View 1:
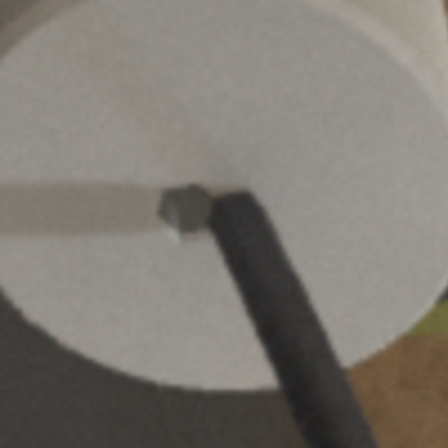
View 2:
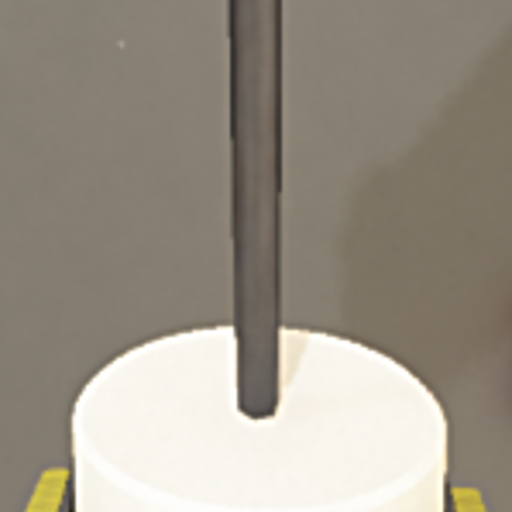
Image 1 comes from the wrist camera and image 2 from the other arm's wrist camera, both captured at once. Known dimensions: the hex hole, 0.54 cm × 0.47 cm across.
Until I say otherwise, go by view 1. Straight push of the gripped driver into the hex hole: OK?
Not yet. Swing the gripped driver's back end 13 deg left and 3 deg away from the camera, pivoting on its tip. Turn it 10 deg counterclockwise, as seen from its back end. Move the gripped driver 3.8 mm left and 0.7 mm away from the camera. Then guide it straight in.
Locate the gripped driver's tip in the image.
[235, 213]
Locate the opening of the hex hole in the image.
[188, 214]
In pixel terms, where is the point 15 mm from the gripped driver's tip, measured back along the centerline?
[291, 335]
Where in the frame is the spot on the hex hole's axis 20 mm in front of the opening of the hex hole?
[202, 393]
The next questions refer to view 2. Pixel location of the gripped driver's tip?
[258, 407]
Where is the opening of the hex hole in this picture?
[259, 395]
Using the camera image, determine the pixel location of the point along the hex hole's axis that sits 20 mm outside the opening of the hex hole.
[260, 237]
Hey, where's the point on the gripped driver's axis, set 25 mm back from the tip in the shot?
[256, 230]
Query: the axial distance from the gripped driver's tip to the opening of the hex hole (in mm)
0.7
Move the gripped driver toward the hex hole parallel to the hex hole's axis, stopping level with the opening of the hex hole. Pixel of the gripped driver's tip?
[257, 412]
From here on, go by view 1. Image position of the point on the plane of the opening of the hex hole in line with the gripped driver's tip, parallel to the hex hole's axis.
[234, 207]
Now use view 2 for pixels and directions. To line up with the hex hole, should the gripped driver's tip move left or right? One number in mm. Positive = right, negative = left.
0.2
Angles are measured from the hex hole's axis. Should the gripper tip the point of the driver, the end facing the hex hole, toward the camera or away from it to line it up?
Toward the camera
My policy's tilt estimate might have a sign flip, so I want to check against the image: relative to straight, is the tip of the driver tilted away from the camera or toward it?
The tip is tilted away from the camera.
